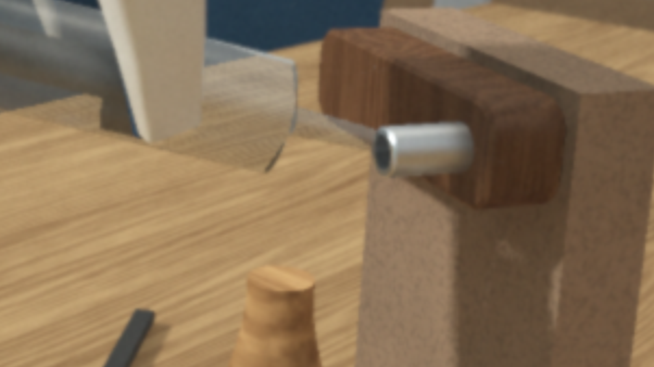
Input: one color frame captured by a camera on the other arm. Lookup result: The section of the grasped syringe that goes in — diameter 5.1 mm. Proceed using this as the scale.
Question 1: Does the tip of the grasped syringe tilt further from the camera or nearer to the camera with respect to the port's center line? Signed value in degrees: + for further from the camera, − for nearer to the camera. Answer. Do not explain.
-8
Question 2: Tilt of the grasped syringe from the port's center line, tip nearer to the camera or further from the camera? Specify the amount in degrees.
8 deg nearer
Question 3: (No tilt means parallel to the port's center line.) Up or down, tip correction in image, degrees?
Up 17°
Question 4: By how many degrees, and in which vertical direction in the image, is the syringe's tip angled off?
17° down
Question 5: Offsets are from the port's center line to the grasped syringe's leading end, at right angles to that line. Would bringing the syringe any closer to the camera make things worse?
No
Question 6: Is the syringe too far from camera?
Yes
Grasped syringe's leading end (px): (371, 140)
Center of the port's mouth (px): (382, 152)
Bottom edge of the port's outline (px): (383, 170)
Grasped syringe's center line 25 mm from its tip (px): (239, 107)
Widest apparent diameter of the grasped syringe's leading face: 23 px
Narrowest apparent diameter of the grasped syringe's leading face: 7 px
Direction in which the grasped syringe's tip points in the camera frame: [0.94, 0.24, 0.23]
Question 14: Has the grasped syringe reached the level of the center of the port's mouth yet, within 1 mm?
Yes
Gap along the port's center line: 0.8 mm
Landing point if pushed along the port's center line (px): (375, 139)
